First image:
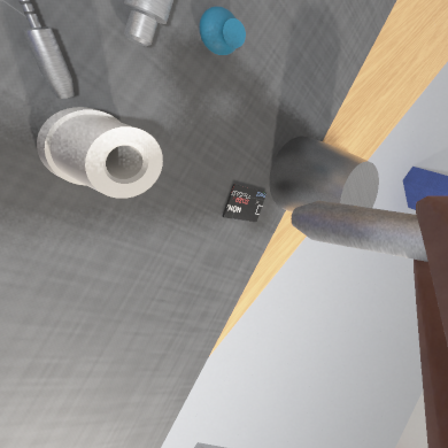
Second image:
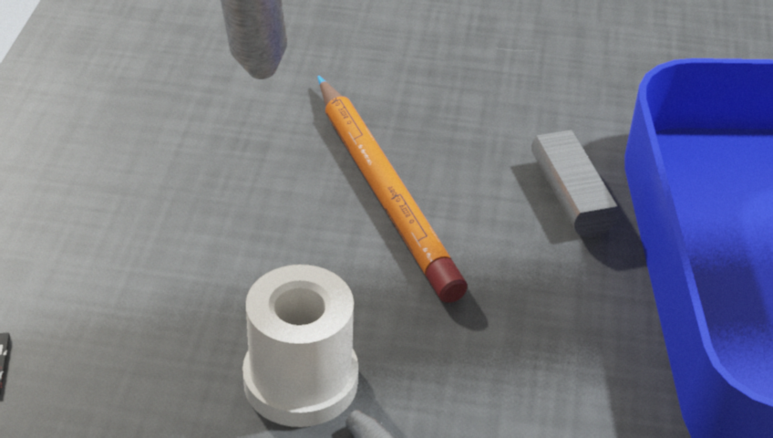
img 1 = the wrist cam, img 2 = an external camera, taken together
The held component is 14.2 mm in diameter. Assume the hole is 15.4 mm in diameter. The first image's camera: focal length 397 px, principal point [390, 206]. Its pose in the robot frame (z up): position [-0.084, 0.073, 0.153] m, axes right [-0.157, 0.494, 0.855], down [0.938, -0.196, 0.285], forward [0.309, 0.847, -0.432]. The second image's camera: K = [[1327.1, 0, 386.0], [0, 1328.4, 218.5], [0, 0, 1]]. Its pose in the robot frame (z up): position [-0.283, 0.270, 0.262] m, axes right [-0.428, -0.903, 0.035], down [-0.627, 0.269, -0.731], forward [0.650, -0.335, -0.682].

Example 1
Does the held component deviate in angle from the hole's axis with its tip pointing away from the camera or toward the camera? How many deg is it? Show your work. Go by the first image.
Tip at [296, 217]
30 mm back along its center line: [373, 229]
If it were straight, that would be at [365, 244]
The difference has a component of 2.6 px away from the camera
At about 1.38 px/mm, that's 2.6 / 1.38 = 1.9 mm
Its back end leans asin(1.9 / 30) = 4° that way, so its tip points toward the camera
Answer: Toward, 4°
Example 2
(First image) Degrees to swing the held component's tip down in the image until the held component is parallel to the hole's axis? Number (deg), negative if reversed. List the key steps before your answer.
Tip at [296, 217]
30 mm back along its center line: [373, 229]
If it were straight, that would be at [365, 244]
The difference has a component of 16.4 px up in the image
At about 3.03 px/mm, that's 16.4 / 3.03 = 5.4 mm
Its back end leans asin(5.4 / 30) = 10° that way, so its tip points down in the image
Answer: -10
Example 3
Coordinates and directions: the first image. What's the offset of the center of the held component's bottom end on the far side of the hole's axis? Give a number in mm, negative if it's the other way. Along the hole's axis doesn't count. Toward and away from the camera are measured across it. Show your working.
The first image: tip at [296, 217], hole at [127, 163]
The second image: tip at [262, 68], hole at [299, 302]
Let g be the gap along the axis, d the offset away from the first image's camera, and s the offset downward in the first image
s ≈ -5.5 mm
In the first image it looks 53.2 mm out along the axis: 0.52 g + 0.86 d + 0.02 s = 53.2
In the second image it looks 58.4 mm out along the axis: 0.69 g + 0.08 d + 0.72 s = 58.4
Solving: g = 89.5 mm, d = 7.9 mm
Answer: 7.9
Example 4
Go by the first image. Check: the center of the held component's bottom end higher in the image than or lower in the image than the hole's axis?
Higher
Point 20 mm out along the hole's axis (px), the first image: [154, 174]
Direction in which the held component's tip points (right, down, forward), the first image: [-0.93, -0.13, 0.34]
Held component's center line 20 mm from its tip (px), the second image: [252, 10]
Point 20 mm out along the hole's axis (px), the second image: [299, 255]
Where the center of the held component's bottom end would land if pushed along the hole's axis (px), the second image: [271, 314]
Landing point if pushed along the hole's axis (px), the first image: [149, 158]
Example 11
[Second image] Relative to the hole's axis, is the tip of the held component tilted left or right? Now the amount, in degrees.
Right, 5°
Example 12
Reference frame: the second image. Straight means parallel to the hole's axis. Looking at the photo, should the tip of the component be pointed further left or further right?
It should be pointed further left.
